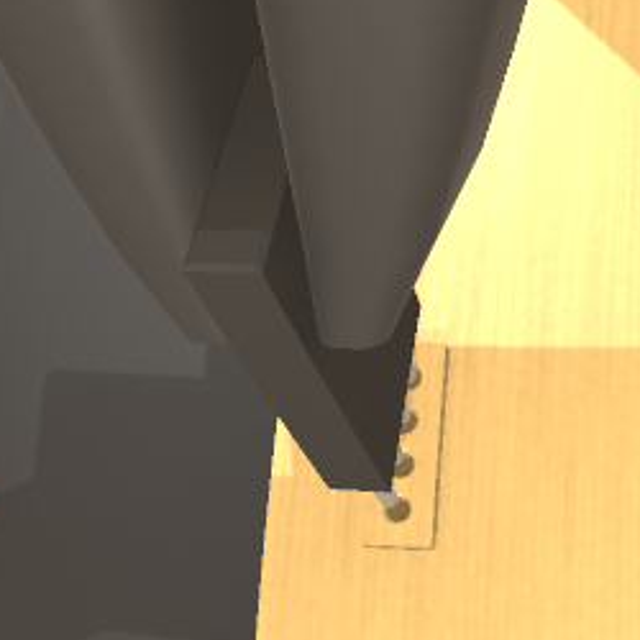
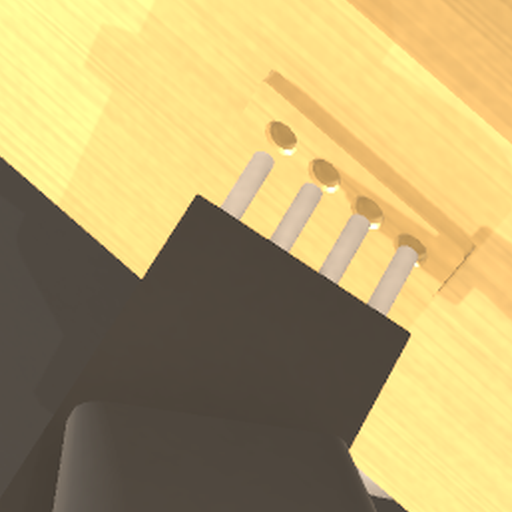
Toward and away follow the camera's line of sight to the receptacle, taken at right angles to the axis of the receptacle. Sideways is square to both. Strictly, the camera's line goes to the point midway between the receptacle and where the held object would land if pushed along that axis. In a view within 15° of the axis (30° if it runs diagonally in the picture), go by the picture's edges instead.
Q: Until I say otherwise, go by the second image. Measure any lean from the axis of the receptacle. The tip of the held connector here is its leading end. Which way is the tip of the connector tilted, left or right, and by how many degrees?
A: Left, 10 degrees
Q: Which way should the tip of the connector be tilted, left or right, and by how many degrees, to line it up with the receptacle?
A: Right, 10 degrees
